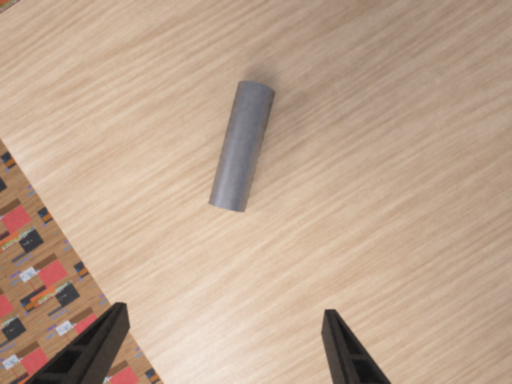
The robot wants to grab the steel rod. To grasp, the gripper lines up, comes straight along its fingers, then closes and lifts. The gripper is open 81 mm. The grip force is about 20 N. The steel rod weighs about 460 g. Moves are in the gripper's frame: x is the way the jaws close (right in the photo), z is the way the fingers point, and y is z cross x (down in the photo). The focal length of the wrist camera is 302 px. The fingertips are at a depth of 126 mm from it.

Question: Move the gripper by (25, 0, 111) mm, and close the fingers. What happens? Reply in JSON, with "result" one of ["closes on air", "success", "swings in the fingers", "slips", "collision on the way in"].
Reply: {"result": "collision on the way in"}
